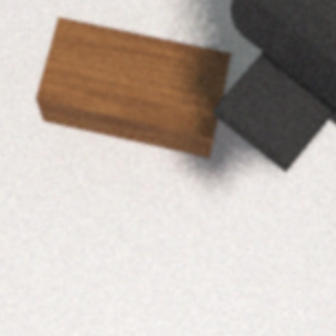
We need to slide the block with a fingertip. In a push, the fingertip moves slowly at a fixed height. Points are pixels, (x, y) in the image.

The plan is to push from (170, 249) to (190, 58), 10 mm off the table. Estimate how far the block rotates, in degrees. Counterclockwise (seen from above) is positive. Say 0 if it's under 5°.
61
